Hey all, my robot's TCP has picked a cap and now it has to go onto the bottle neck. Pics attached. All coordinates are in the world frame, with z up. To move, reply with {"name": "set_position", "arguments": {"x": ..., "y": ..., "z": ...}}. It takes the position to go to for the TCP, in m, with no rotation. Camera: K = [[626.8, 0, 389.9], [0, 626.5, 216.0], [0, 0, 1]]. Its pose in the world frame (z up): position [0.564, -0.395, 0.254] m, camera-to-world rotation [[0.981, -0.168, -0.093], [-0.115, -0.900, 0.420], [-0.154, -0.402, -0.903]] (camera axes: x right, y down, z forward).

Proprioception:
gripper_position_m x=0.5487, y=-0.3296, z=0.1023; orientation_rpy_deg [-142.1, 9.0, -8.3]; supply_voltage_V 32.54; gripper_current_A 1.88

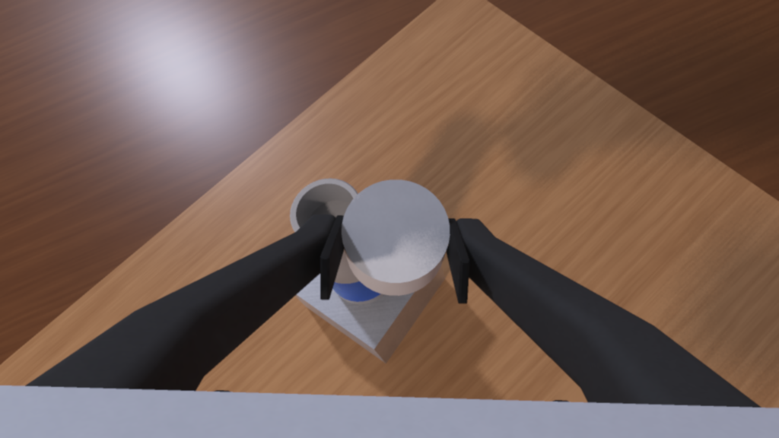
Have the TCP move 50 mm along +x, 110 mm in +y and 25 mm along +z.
{"name": "set_position", "arguments": {"x": 0.5987, "y": -0.2196, "z": 0.1273}}
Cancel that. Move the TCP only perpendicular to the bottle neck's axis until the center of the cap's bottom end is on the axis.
{"name": "set_position", "arguments": {"x": 0.5281, "y": -0.3104, "z": 0.1023}}
